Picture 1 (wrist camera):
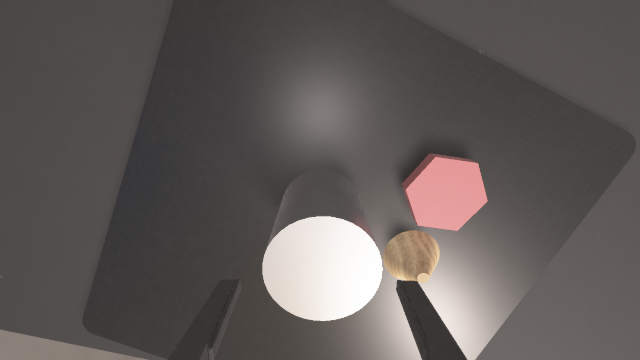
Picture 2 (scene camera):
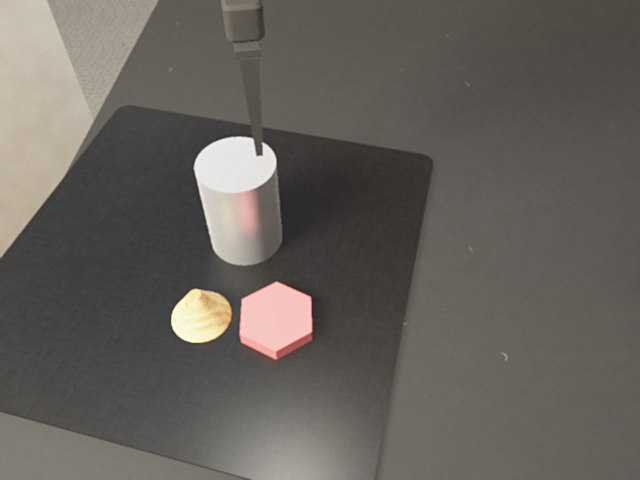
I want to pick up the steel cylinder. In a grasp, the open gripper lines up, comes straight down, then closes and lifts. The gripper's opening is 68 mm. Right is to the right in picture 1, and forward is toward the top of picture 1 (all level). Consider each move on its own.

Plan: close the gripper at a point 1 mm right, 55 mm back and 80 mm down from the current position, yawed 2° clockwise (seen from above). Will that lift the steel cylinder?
No.

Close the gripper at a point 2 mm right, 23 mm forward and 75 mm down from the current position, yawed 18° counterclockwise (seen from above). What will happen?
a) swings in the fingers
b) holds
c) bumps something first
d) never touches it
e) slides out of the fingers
d

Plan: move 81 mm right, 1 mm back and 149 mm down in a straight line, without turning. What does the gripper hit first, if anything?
The steel cylinder

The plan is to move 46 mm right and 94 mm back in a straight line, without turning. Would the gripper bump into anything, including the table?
No

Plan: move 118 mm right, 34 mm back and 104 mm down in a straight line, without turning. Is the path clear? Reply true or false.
false
